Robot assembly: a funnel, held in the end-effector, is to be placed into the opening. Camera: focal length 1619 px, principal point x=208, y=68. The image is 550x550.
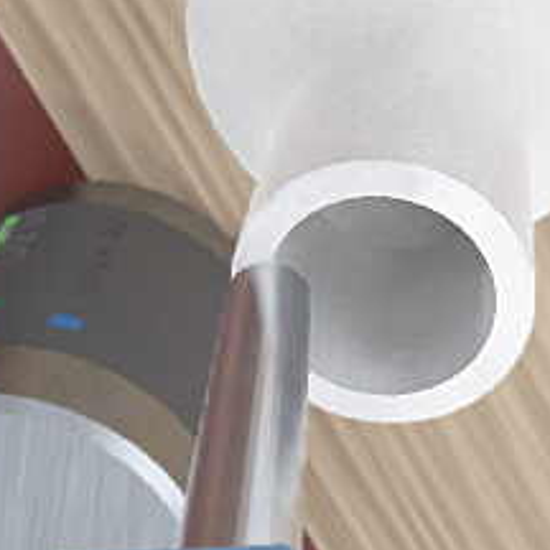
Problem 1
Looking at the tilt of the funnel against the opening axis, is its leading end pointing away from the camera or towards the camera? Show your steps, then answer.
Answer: If it were straight, the funnel would be seen about 32° from end-on
It's seen about 36° from end-on
Its rear end leans 36 - 32 = 4° away from the camera, so its leading end points towards the camera
Answer: towards

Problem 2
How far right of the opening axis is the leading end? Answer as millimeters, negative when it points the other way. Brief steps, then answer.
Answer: Leading end at x=269, y=297, opening at x=380, y=298
Gap along the axis ≈ 0.5 mm
Pushed straight in, it lands at x=269, y=294
Its miss has a component of 108.8 px left
Scale that way ≈ 12.58 px/mm
Offset = 108.8 / 12.58 = 8.6 mm
Answer: -8.6

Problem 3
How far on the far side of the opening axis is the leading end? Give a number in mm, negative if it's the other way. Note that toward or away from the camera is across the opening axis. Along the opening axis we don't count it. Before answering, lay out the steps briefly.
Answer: Leading end at x=269, y=297, opening at x=380, y=298
Gap along the axis ≈ 0.5 mm
Pushed straight in, it lands at x=269, y=294
Its miss has a component of 18.8 px away from the camera
Scale that way ≈ 10.74 px/mm
Offset = 18.8 / 10.74 = 1.8 mm
Answer: 1.8

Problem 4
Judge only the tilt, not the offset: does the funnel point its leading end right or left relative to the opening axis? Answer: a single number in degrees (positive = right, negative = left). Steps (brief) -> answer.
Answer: Leading end at x=269, y=297
20 mm back along its center line: x=248, y=468
If it were straight, that would be at x=230, y=448
The difference has a component of 21.7 px right
At about 14.51 px/mm, that's 21.7 / 14.51 = 1.5 mm
Its rear end leans asin(1.5 / 20) = 4° that way, so its leading end points left
Answer: -4

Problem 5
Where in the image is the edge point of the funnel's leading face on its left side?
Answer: x=227, y=290

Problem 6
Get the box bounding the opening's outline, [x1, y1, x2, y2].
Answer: [266, 196, 496, 395]

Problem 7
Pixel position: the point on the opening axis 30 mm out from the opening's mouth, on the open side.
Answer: x=345, y=547

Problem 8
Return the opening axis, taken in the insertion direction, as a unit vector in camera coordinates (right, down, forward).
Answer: [0.17, -0.39, 0.90]
